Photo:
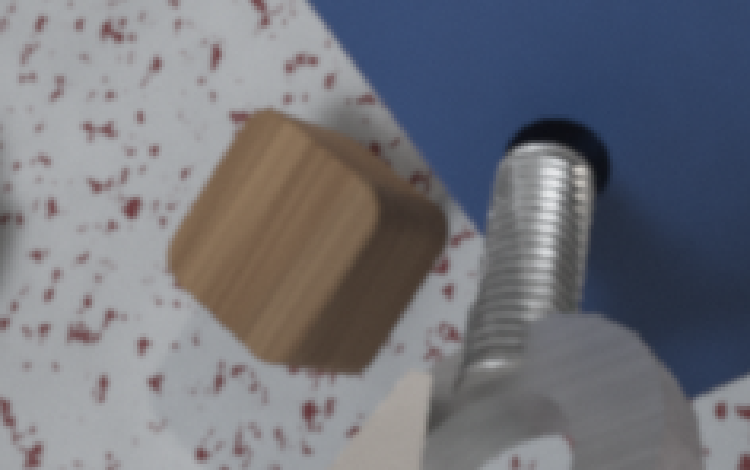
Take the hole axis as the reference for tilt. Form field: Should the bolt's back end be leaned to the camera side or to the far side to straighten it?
The back end should be leaned 10° to the camera side.
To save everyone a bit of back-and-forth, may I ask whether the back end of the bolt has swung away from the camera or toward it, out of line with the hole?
Away
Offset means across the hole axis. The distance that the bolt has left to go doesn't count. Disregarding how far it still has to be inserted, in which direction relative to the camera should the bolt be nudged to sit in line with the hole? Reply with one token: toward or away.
toward
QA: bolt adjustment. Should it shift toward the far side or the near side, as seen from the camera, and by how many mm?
Near side, 1.4 mm
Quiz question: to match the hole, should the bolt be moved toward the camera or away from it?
Toward it
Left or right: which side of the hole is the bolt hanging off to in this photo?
left
